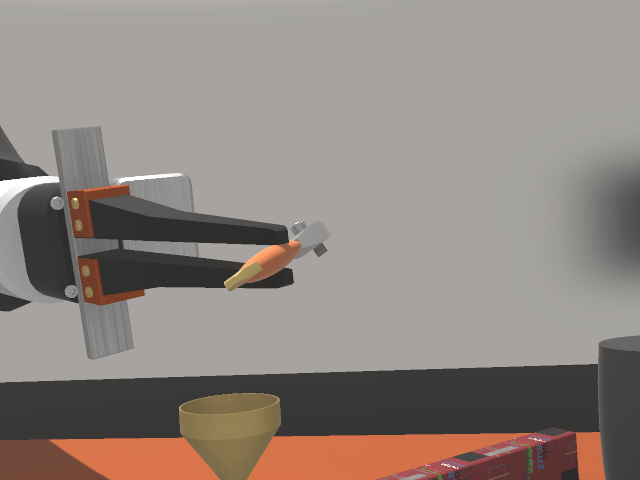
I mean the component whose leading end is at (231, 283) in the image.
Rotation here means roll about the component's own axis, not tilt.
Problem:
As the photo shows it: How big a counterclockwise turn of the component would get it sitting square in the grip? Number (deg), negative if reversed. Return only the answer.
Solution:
-29.8
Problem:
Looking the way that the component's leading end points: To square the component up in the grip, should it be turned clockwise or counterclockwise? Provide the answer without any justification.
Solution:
Counterclockwise
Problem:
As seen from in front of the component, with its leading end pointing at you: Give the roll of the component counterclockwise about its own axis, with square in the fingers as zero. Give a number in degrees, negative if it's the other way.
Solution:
+29.8
